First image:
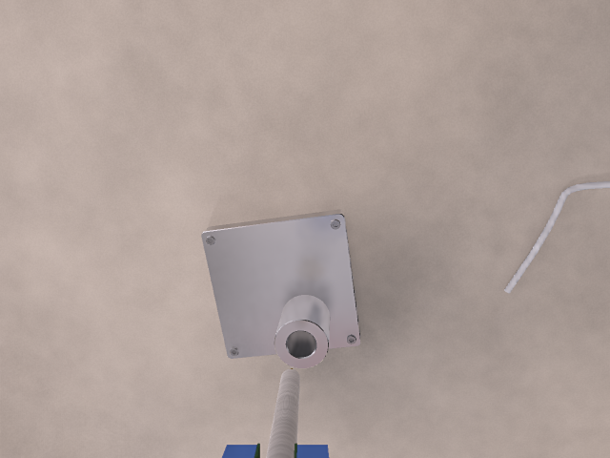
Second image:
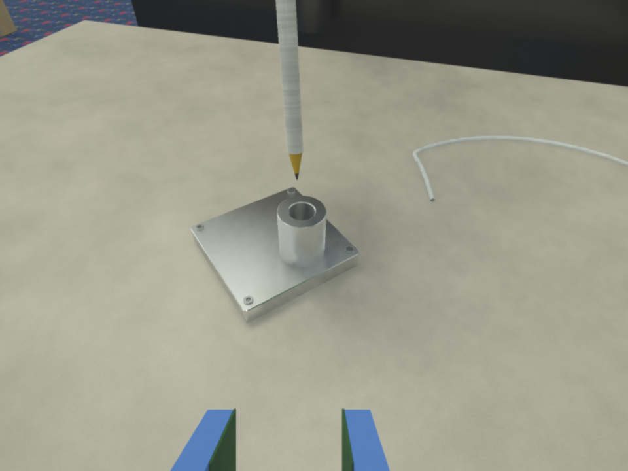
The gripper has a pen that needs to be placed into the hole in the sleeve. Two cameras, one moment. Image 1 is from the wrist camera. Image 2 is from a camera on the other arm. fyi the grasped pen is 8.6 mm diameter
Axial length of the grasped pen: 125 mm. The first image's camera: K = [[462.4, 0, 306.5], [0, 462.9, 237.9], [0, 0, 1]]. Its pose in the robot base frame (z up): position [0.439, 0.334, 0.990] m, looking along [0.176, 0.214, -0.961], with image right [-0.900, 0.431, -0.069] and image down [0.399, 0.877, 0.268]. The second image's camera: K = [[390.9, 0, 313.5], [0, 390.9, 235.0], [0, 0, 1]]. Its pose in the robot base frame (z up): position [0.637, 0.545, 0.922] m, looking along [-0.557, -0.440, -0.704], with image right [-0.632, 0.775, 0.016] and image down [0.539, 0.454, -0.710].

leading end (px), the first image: (291, 368)
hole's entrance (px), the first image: (301, 344)
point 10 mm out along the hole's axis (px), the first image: (299, 354)
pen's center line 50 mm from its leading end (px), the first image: (287, 407)
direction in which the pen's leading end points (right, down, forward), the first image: [0.00, 0.00, 1.00]
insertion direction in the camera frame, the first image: [0.07, -0.27, 0.96]
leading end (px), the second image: (297, 179)
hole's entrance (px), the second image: (301, 210)
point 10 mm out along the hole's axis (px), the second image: (301, 197)
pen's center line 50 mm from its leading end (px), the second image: (290, 79)
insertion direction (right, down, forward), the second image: [-0.02, 0.71, 0.70]
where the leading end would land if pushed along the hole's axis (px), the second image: (297, 212)
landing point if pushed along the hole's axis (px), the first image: (296, 344)
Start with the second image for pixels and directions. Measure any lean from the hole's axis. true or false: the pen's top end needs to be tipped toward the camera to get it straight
true
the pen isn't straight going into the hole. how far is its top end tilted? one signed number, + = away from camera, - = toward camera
+15.9°
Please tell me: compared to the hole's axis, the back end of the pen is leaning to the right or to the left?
left
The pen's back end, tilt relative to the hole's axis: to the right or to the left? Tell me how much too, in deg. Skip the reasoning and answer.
left, 2.6°
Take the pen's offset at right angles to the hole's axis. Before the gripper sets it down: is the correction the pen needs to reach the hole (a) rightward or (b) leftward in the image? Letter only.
a
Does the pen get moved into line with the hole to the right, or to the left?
right
